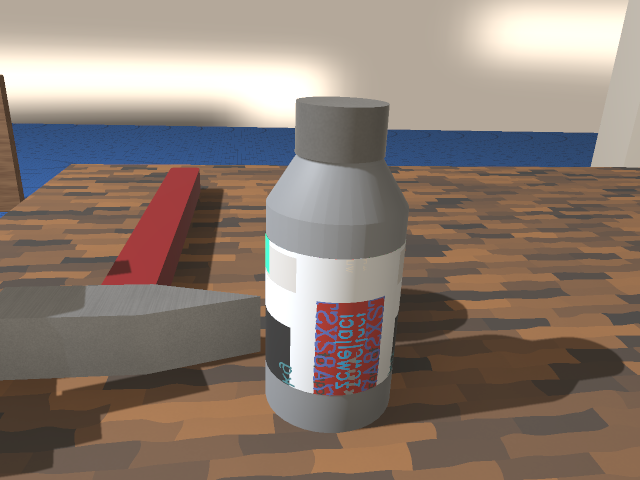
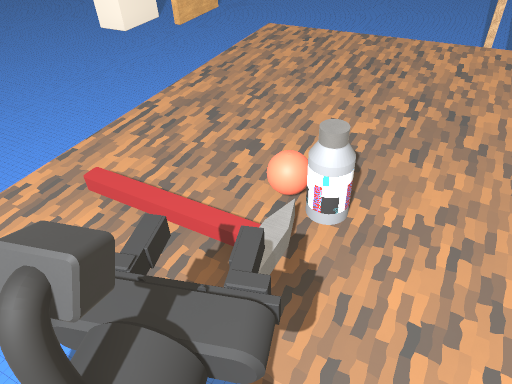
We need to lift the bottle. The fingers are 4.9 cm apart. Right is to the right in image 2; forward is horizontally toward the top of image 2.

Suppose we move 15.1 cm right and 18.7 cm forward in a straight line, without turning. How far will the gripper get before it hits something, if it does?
About 18.6 cm
